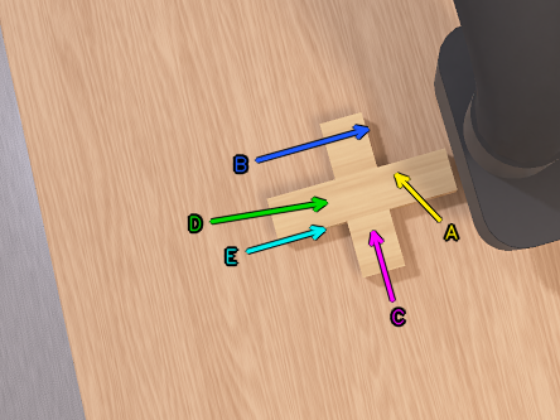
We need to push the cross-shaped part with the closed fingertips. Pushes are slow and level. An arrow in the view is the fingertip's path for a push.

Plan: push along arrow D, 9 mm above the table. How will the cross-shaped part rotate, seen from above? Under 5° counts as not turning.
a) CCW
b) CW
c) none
c
